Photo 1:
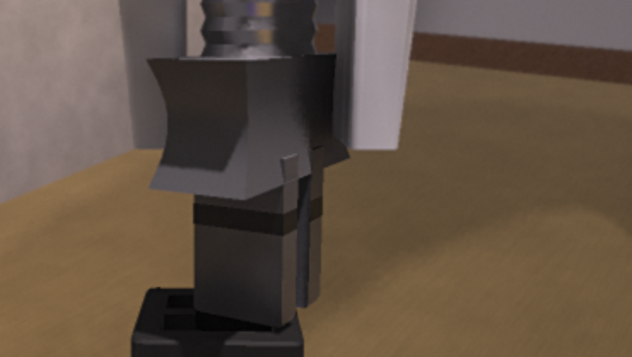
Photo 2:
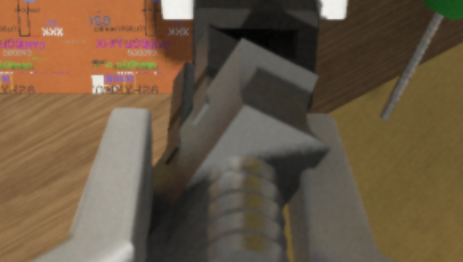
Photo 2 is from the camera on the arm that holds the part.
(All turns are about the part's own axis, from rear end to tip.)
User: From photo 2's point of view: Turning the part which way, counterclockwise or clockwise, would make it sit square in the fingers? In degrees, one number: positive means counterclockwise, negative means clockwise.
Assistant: +28.5
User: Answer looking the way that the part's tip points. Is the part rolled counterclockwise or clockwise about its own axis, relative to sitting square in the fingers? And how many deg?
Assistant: clockwise, 28.5 deg
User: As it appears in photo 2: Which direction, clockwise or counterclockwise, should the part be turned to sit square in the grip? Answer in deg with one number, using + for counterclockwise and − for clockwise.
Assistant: +28.5
